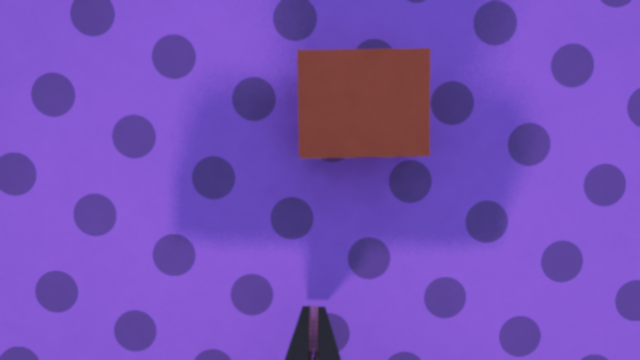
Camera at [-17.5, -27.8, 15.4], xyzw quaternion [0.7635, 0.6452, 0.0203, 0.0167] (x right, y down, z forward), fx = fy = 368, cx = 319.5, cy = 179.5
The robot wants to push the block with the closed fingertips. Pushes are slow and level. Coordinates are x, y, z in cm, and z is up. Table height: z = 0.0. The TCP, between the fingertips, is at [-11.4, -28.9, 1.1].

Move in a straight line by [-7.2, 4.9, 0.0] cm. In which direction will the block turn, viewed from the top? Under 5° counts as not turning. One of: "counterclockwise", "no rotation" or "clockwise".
counterclockwise
